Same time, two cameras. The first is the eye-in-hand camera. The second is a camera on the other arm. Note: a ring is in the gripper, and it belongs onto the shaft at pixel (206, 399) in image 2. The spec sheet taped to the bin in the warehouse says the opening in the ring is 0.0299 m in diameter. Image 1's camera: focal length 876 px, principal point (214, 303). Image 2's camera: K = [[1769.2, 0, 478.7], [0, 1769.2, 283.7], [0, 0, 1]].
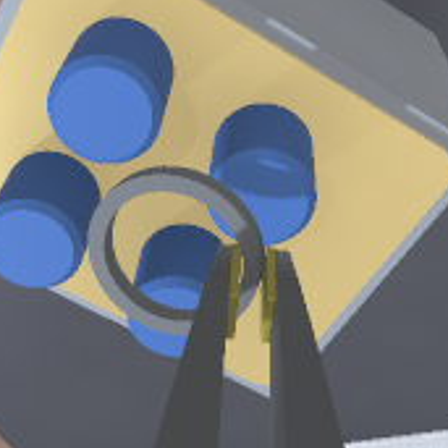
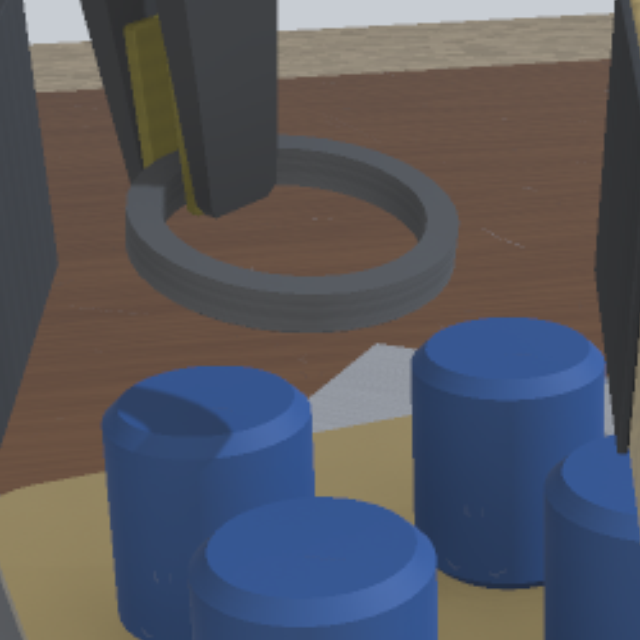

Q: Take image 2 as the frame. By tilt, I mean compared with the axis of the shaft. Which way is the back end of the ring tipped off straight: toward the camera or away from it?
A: The back end is tipped toward the camera.

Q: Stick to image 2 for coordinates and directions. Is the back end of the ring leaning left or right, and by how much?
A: Right, 6°

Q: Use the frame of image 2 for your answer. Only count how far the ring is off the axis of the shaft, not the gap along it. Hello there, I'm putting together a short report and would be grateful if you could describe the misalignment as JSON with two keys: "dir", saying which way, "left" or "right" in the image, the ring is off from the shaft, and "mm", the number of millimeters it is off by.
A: {"dir": "right", "mm": 11.1}

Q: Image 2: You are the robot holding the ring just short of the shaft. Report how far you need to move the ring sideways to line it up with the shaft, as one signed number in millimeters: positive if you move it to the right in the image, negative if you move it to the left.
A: -11.1 mm

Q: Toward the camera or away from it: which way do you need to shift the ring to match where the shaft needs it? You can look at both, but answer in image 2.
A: Away
